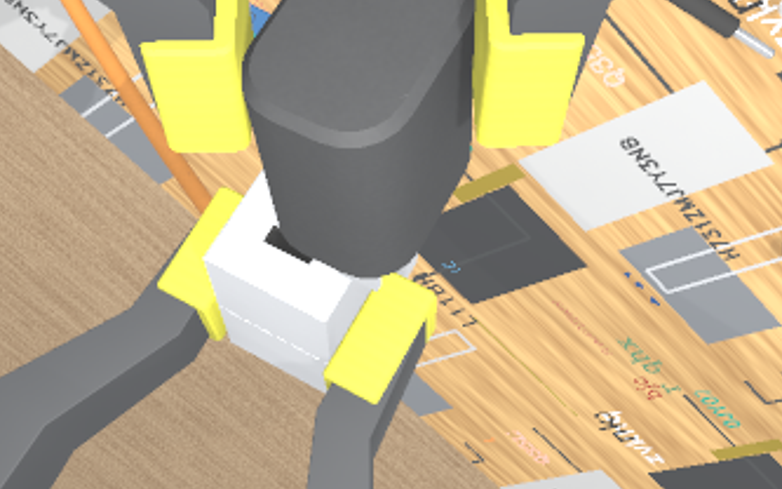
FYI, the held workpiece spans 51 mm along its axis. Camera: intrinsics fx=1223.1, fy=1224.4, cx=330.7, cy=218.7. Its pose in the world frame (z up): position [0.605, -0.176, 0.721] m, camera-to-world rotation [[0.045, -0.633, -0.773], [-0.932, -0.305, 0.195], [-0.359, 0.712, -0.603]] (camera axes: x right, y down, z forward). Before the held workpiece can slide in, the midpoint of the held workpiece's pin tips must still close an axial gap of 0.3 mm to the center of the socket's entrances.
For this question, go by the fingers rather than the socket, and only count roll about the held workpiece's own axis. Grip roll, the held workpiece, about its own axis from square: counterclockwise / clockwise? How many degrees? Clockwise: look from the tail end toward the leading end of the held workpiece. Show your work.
Across its leading end, its midline runs from (362, 234) to (401, 252)
Square in the fingers, that would run from (359, 244) to (403, 242)
So it's rolled about 30° clockwise
Answer: Clockwise, 30°
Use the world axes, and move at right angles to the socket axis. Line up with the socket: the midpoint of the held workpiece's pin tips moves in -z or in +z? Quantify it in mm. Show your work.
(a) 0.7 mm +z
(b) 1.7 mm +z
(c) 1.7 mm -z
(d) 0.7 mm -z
Move right ≈ -9.5 mm, along [0.10, -0.91, -0.40]
Move away from the camera ≈ 6.3 mm, along [0.22, 0.42, -0.88]
z: -9.5 × -0.4 + 6.3 × -0.88 = -1.7 mm
Answer: c
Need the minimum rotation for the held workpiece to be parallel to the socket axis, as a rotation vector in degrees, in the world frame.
[1, -1, -3]
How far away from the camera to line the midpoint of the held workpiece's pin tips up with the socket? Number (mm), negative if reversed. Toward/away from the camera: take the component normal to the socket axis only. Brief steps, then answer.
Leading end at (381, 243), socket at (313, 210)
Gap along the axis ≈ 0.3 mm
Pushed straight in, it lands at (381, 244)
Its miss has a component of 39.4 px toward the camera
Scale that way ≈ 6.21 px/mm
Offset = 39.4 / 6.21 = 6.3 mm
Answer: +6.3
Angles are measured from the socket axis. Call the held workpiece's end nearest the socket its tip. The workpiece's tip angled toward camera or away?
toward
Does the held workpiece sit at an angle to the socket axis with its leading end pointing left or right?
Right
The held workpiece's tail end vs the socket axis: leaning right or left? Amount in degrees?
Left, 2°
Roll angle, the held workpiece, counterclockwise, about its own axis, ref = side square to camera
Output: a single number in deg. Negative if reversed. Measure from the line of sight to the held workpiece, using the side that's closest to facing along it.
-34
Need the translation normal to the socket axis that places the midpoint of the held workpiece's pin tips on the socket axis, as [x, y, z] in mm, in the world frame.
[0.4, 11.3, -1.8]
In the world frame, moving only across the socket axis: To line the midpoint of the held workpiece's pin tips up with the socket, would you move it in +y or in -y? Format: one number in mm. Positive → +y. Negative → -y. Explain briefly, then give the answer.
Move right ≈ -9.5 mm, along [0.10, -0.91, -0.40]
Move away from the camera ≈ 6.3 mm, along [0.22, 0.42, -0.88]
y: -9.5 × -0.91 + 6.3 × 0.42 = 11.3 mm
Answer: +11.3
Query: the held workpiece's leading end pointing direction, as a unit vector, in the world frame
[-0.97, -0.05, -0.23]
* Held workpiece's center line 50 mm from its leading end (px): (358, 36)
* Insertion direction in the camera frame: [0.04, 0.44, 0.90]
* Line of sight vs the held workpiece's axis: 27°
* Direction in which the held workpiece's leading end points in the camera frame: [0.09, 0.46, 0.88]
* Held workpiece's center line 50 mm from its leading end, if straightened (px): (378, 46)
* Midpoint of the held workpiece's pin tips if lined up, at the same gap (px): (313, 209)
